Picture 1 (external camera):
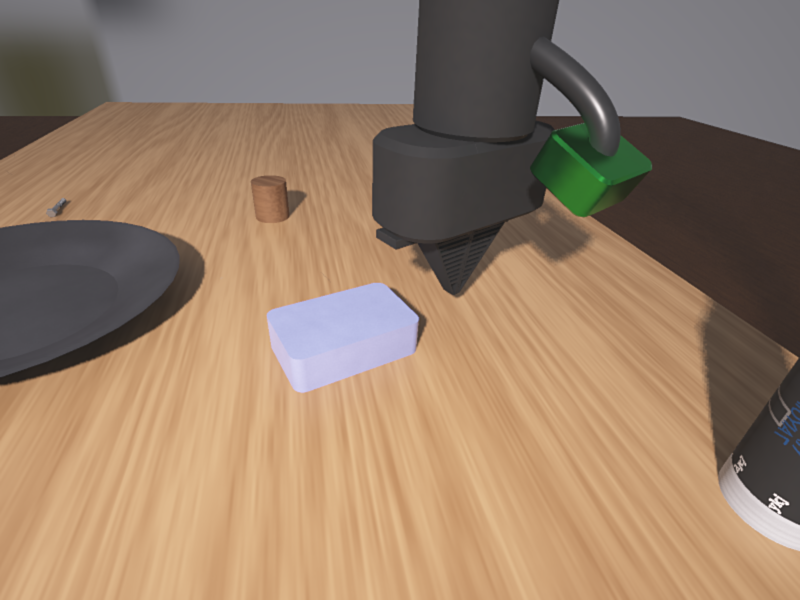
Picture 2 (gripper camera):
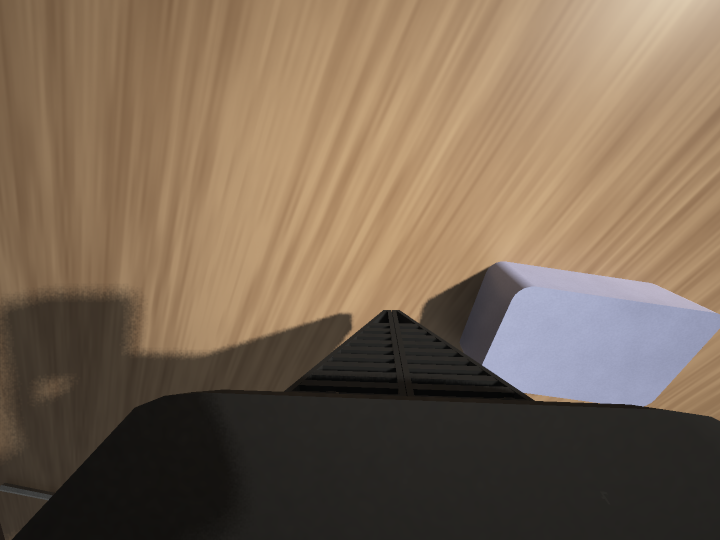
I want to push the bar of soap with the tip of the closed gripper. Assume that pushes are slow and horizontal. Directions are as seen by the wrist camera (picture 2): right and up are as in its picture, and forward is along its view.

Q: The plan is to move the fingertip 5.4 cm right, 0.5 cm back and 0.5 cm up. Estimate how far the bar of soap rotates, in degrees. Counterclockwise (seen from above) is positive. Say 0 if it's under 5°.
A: -7

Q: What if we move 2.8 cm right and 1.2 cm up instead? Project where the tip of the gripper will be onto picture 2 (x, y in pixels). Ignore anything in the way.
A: [455, 292]
